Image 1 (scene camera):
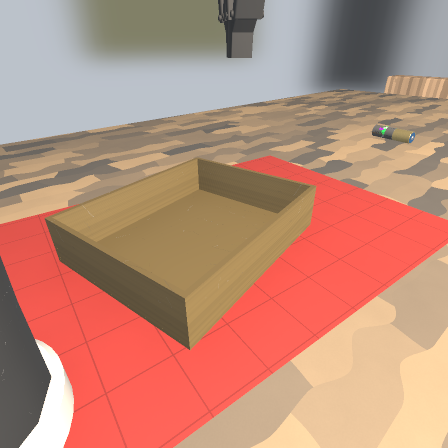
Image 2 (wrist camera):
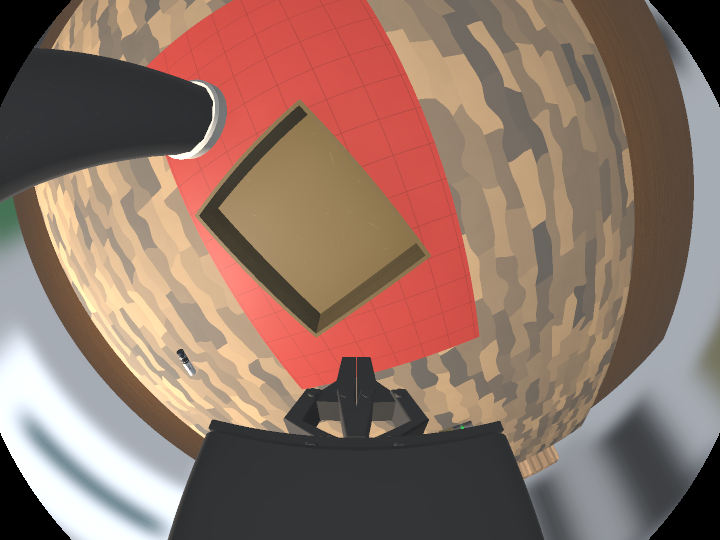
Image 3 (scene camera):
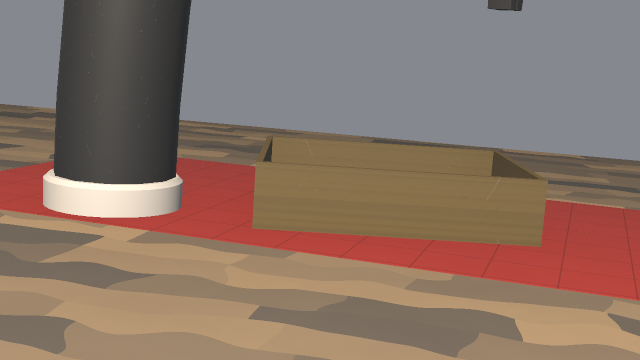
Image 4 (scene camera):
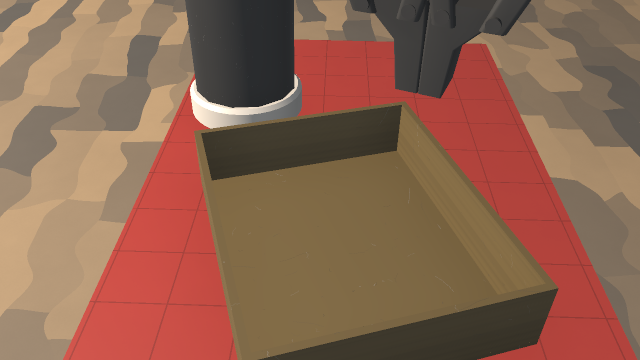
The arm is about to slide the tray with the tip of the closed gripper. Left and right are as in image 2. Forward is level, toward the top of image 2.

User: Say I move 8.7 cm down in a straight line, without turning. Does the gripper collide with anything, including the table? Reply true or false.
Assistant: false
